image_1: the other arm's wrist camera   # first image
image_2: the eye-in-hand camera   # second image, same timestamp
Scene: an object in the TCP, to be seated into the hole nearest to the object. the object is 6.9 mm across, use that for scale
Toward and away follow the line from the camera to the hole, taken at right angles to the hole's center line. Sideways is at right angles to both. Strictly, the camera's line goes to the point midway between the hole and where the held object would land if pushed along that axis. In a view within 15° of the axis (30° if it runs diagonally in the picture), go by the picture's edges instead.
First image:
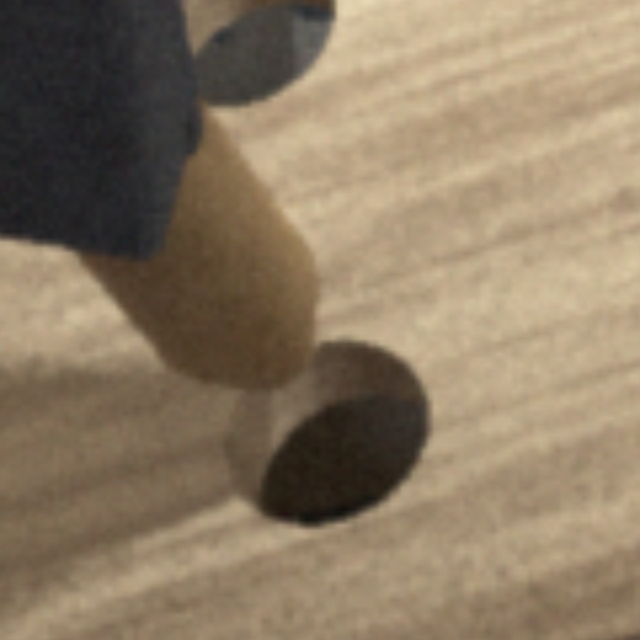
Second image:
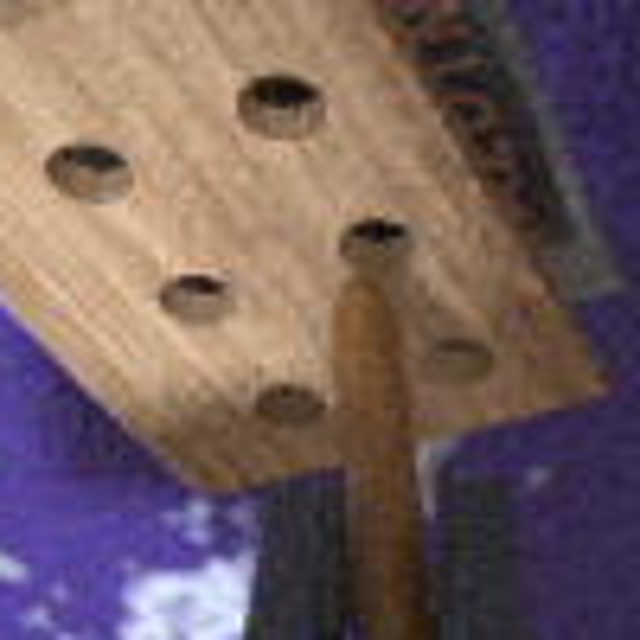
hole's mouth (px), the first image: (326, 432)
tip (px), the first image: (267, 345)
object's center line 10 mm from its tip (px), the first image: (176, 227)
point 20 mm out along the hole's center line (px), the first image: (158, 148)
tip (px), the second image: (361, 287)
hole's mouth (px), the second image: (377, 247)
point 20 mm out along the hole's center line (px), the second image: (374, 414)
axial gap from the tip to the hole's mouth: 3.8 mm
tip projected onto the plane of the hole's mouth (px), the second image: (362, 257)
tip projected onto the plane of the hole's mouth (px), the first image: (296, 395)
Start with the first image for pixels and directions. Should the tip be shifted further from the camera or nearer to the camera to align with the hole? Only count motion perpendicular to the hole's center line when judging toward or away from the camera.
nearer
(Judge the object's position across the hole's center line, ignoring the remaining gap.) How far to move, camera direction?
2.2 mm toward the camera.
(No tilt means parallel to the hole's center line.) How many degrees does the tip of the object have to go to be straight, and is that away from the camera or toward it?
4°, toward the camera
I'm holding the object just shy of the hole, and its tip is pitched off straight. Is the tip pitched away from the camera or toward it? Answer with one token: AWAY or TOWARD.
AWAY
